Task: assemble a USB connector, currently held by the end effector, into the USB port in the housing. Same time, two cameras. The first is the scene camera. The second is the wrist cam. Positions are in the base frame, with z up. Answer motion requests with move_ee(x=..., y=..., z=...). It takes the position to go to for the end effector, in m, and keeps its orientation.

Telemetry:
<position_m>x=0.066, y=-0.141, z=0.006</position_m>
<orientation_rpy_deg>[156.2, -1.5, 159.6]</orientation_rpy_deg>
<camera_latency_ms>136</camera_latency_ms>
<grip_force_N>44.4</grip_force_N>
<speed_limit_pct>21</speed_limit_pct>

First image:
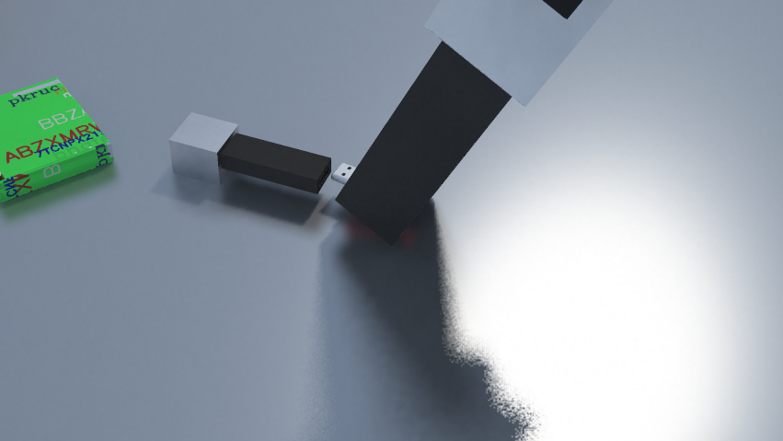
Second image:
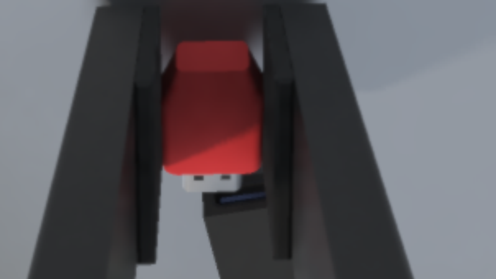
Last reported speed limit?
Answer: 21%
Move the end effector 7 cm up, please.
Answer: move_ee(x=0.066, y=-0.141, z=0.076)
